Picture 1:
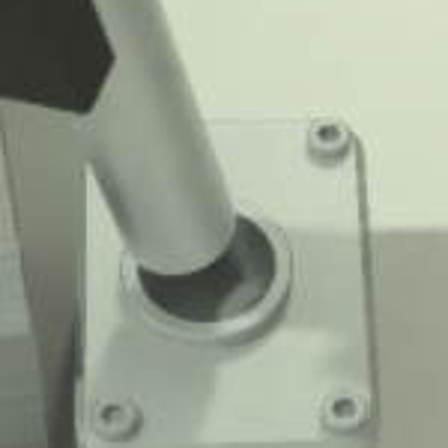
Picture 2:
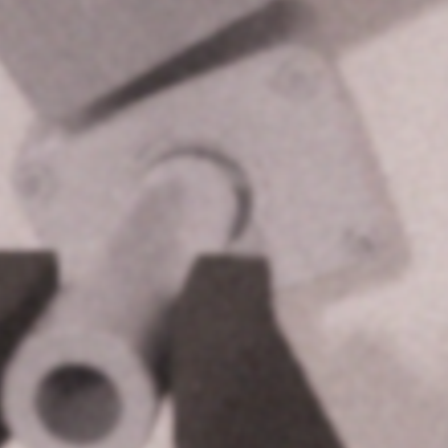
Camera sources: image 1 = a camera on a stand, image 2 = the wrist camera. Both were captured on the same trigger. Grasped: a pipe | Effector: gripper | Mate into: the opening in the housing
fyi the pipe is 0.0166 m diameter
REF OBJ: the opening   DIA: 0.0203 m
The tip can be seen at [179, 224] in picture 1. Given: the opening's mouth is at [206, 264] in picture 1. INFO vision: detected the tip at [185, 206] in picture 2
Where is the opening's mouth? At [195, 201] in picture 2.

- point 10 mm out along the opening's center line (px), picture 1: [206, 225]
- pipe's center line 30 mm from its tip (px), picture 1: [131, 104]
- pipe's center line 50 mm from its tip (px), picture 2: [133, 301]
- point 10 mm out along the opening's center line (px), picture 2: [193, 226]
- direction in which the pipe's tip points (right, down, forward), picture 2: [0.06, -0.43, 0.90]
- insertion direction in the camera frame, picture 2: [-0.02, -0.59, 0.81]
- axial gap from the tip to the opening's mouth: 10 mm
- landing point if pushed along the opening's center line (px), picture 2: [187, 182]
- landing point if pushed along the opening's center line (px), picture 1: [180, 263]

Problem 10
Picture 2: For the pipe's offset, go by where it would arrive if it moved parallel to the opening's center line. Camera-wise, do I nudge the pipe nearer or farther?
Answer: farther

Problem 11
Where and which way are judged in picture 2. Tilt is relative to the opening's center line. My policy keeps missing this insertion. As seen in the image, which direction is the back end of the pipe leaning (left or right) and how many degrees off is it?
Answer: Left, 6 degrees

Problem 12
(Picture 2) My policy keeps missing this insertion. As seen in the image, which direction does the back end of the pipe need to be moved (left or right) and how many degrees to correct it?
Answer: Right, 6 degrees

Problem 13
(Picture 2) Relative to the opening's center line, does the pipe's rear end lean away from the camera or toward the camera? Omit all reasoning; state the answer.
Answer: toward
